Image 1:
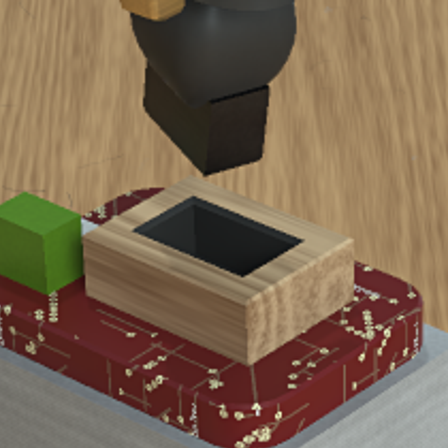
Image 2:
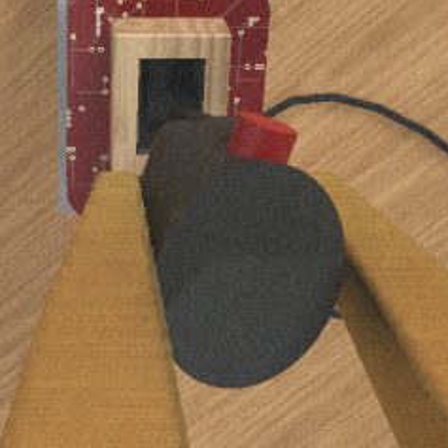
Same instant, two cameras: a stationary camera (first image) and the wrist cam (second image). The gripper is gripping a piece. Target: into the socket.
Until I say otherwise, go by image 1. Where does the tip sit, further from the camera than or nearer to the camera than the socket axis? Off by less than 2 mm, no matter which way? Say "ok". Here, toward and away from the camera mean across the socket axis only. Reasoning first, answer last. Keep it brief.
Image 1: tip at x=201, y=136, socket at x=217, y=235
Image 2: tip at x=179, y=152, socket at x=170, y=107
Let g be the gap along the axis, d the offset away from image 1's camera, and s the offset to the right in image 1
s ≈ -1.5 mm
In image 1 it looks 12.5 mm out along the axis: 0.87 g + 0.49 d = 12.5
In image 2 it looks -0.7 mm across the axis (right is positive): -0.9 d - 0.44 s = -0.7
Solving: g = 13.5 mm, d = 1.5 mm
=> ok

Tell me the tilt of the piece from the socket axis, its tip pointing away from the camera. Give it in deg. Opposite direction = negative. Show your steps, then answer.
If it were straight, the piece would be seen about 63° from end-on
It's seen about 55° from end-on
Its rear end leans 63 - 55 = 8° nearer to the camera, so its tip points further from the camera
=> 8

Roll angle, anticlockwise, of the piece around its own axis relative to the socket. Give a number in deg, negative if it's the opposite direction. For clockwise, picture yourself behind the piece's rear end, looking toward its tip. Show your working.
Across its tip, its midline runs from x=174, y=144 to x=228, y=128
Matched to the socket, that would run from x=180, y=148 to x=222, y=124
So it's rolled about 18° clockwise
=> -18

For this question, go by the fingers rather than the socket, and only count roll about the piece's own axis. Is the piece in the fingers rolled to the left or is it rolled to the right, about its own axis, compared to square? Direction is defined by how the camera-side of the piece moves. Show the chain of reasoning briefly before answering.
Across its tip, its midline runs from x=174, y=144 to x=228, y=128
Square in the fingers, that would run from x=180, y=148 to x=222, y=124
So it's rolled about 17° to the left
=> left

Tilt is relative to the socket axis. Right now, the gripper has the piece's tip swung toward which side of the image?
Left
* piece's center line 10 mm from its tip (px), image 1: x=207, y=69
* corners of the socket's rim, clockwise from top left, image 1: x=138, y=230, x=193, y=199, x=297, y=241, x=242, y=273
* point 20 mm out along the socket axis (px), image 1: x=211, y=93
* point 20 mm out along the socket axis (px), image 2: x=185, y=159
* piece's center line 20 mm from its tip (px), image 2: x=202, y=193
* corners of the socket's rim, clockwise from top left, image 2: x=142, y=61, x=201, y=61, x=196, y=151, x=140, y=151
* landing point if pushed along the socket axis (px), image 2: x=169, y=118
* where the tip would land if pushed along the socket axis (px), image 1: x=205, y=230
